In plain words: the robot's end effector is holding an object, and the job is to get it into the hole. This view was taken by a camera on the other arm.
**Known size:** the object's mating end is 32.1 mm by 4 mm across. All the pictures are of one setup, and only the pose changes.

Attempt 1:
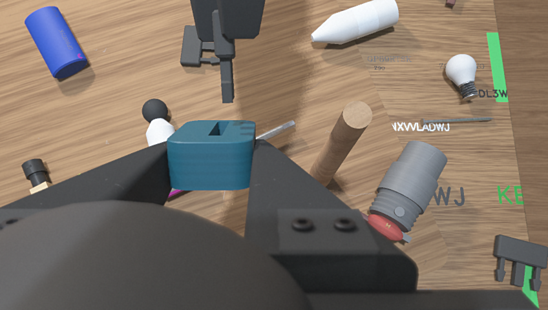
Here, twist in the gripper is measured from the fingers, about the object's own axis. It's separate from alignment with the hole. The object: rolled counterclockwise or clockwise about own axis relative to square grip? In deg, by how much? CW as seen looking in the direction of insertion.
Clockwise, 18.0°
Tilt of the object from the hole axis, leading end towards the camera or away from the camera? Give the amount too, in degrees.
Towards, 1.9°
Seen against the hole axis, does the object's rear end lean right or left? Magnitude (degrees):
Left, 2.2°
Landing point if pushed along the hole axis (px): [229, 127]

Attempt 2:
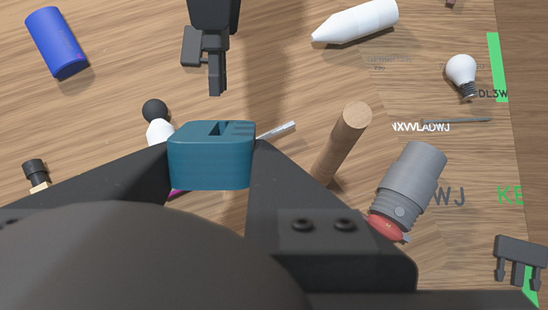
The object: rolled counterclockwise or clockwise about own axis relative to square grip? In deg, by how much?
0.0°
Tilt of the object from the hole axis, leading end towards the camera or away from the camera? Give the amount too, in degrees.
0.0°
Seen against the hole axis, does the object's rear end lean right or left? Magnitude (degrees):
0.0°
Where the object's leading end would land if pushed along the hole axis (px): [219, 127]

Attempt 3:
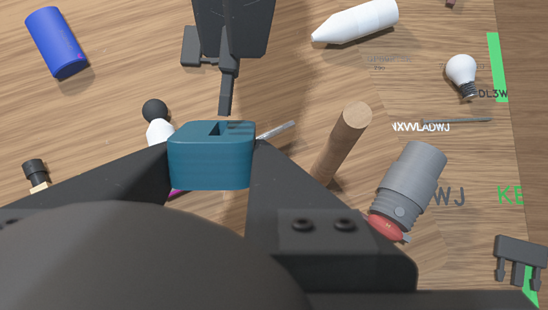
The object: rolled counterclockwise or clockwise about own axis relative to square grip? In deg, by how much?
Clockwise, 21.1°
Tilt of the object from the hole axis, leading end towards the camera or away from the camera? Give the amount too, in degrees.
Towards, 7.2°
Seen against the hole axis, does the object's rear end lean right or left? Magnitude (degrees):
Right, 7.7°
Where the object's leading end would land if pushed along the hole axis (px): [224, 127]
